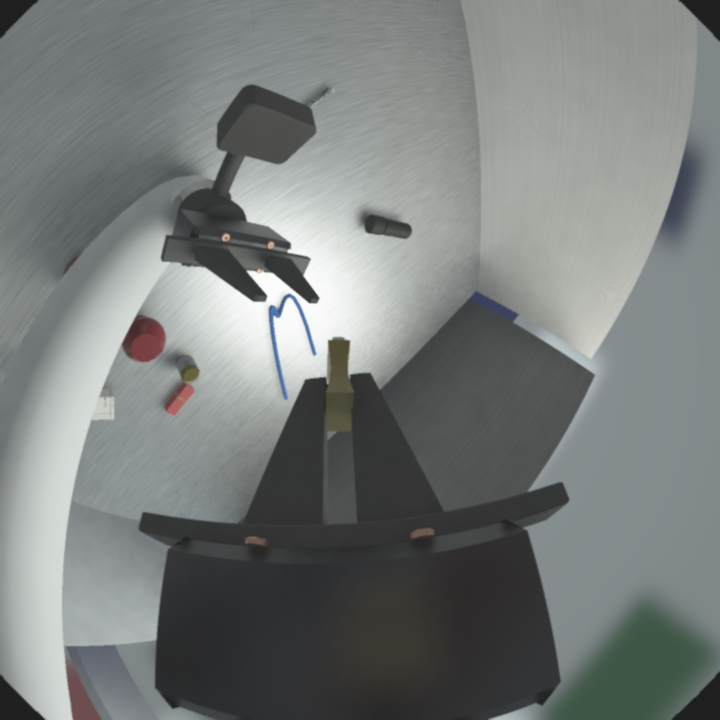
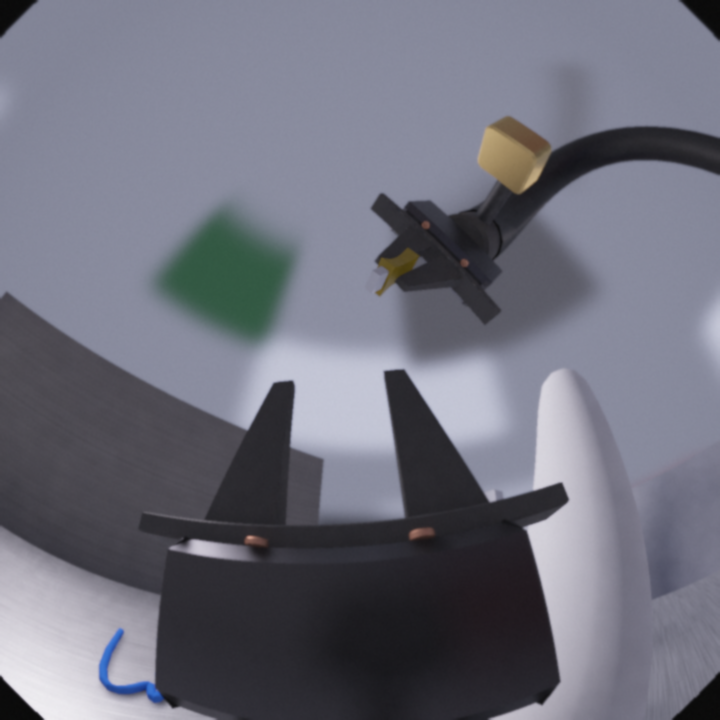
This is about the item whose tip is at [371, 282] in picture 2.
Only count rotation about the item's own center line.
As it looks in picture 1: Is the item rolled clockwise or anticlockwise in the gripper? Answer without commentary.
Clockwise
